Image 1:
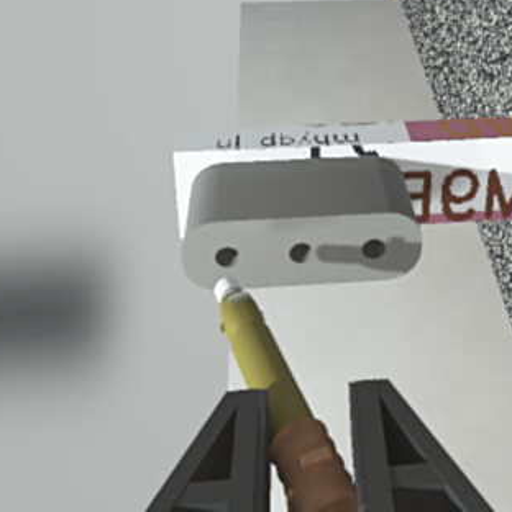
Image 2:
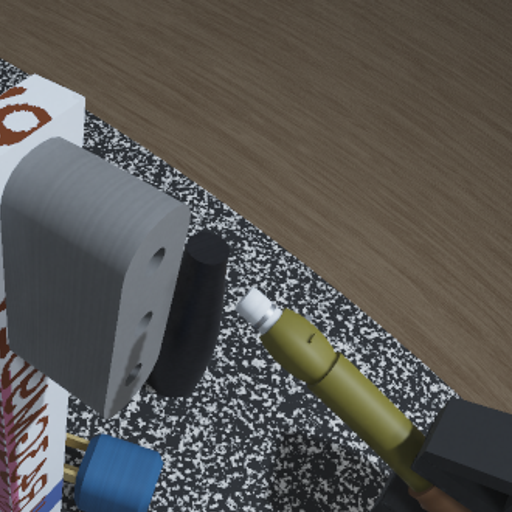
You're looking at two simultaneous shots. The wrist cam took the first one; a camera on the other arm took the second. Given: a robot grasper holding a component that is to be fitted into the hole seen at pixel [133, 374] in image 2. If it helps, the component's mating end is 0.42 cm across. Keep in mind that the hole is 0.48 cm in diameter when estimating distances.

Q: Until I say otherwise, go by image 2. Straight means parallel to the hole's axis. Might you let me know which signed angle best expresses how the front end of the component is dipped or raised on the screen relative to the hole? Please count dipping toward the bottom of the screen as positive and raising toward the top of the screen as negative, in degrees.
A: -7°

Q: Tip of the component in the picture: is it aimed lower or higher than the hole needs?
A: higher

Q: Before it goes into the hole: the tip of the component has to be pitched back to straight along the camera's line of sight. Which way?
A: Away from the lens

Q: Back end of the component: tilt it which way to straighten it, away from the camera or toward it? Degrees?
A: Toward the camera, 17°

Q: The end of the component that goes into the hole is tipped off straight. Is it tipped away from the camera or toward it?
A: toward

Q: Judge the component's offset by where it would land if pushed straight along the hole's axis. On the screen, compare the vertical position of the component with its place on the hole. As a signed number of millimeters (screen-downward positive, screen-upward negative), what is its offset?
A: -19.1 mm

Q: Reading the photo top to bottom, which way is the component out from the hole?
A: Toward the top

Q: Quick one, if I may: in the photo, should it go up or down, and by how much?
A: Down, 19.1 mm

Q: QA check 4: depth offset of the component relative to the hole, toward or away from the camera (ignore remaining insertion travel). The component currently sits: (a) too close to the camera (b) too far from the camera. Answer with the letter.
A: a
